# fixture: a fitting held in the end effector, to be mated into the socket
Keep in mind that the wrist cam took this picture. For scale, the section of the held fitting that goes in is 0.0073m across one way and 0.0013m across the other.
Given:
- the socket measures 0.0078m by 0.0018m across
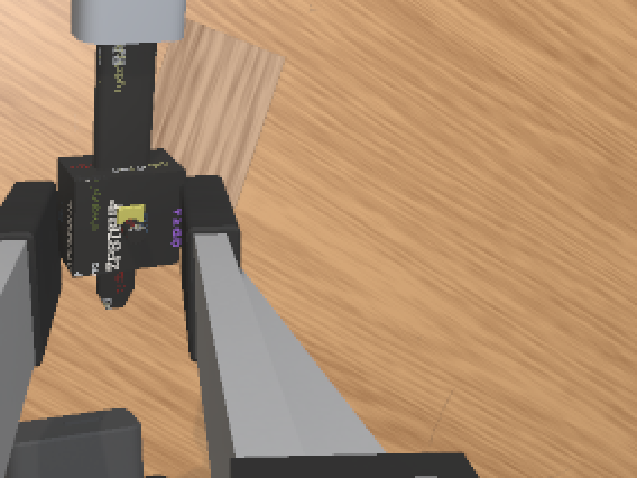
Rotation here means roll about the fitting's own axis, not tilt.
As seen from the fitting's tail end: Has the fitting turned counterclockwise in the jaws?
yes

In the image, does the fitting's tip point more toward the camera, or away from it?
away

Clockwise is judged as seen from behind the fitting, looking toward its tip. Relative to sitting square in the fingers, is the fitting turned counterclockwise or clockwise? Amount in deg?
21° counterclockwise

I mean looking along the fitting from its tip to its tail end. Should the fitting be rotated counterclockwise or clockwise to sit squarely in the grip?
counterclockwise
